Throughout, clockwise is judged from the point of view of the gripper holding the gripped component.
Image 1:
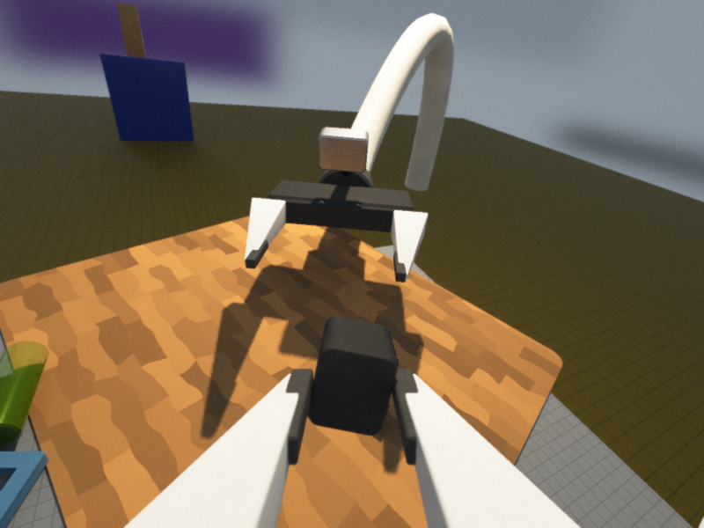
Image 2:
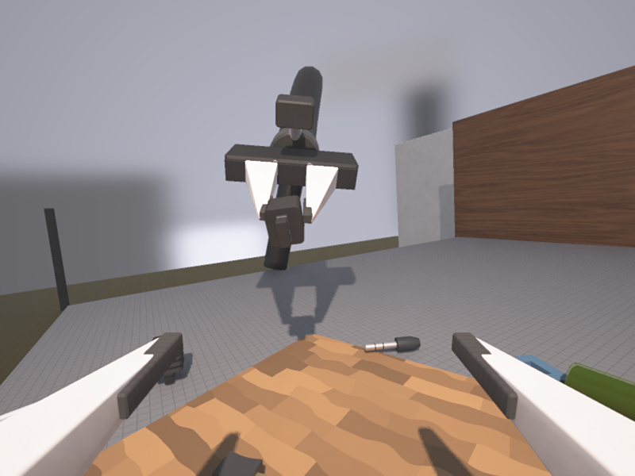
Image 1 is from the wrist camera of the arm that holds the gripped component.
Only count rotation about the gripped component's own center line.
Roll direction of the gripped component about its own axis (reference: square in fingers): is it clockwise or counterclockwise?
Clockwise
